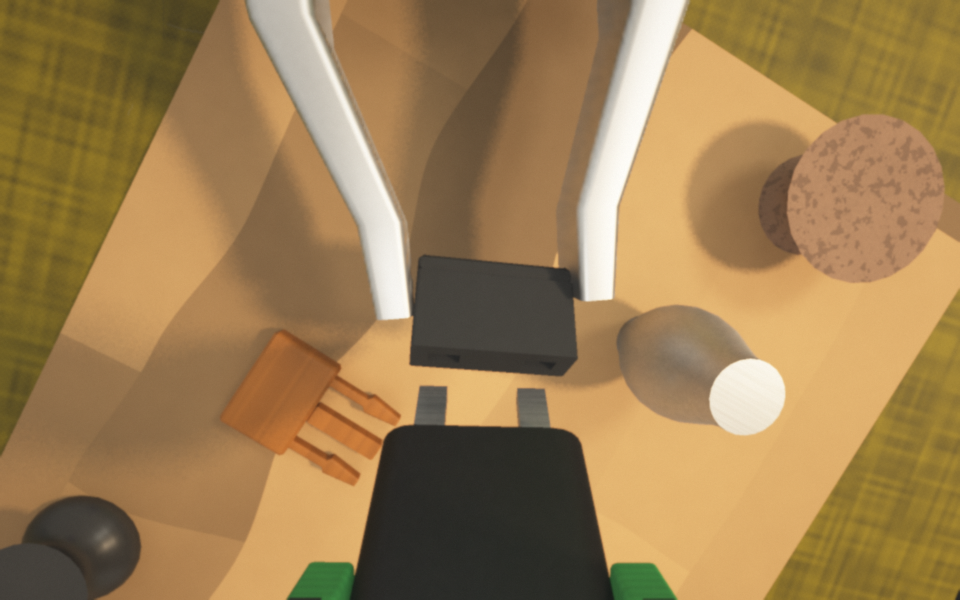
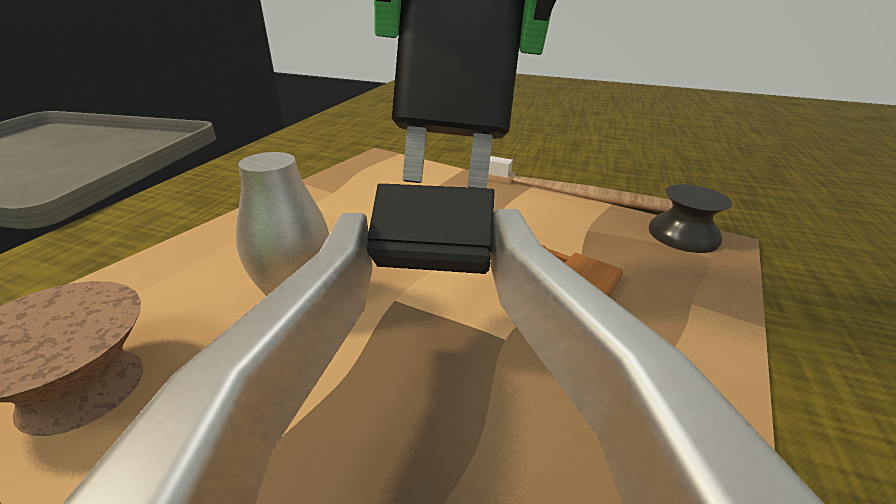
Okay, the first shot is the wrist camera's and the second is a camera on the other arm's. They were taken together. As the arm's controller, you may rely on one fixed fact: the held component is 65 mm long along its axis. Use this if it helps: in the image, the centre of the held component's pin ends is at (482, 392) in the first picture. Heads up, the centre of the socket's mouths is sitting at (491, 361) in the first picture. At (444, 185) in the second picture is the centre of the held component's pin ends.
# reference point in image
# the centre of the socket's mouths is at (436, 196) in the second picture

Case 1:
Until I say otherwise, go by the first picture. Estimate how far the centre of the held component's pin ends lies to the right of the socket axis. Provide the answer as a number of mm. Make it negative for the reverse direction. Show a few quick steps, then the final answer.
Leading end at (482, 392), socket at (491, 361)
Gap along the axis ≈ 6.1 mm
Pushed straight in, it lands at (482, 366)
Its miss has a component of 8.8 px to the left
Scale that way ≈ 4.33 px/mm
Offset = 8.8 / 4.33 = 2.0 mm
=> -2.0
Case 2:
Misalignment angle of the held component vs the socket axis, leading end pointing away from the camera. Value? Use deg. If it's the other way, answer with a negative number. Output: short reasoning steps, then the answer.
If it were straight, the held component would be seen about 72° from end-on
It's seen about 43° from end-on
Its rear end leans 72 - 43 = 29° nearer to the camera, so its leading end points further from the camera
=> +29
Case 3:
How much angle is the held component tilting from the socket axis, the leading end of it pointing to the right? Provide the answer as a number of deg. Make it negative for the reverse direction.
-1
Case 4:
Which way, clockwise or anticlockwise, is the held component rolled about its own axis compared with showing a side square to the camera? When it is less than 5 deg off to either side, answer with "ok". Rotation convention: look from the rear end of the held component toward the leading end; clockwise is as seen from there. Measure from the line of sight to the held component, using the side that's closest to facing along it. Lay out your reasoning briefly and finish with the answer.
Across its leading end, its midline runs from (420, 390) to (543, 393)
Square to the camera, that would run from (420, 391) to (544, 392)
So it's rolled about 2° clockwise
=> ok
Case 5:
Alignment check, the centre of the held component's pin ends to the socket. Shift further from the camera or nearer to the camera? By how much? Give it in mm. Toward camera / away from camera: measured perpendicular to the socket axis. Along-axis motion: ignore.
3.2 mm nearer
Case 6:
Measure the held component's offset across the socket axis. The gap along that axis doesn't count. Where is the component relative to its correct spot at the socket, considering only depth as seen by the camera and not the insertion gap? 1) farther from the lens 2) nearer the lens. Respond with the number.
1
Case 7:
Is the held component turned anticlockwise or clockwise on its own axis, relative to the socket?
Anticlockwise
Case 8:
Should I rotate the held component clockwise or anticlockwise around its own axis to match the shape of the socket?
Clockwise
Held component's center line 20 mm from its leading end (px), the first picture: (481, 462)
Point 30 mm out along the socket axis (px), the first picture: (489, 502)
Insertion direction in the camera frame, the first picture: [0.02, -0.88, 0.47]
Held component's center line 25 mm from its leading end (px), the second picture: (452, 109)
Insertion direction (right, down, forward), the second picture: [-0.10, 0.92, -0.37]
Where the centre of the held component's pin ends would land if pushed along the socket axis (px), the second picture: (442, 201)
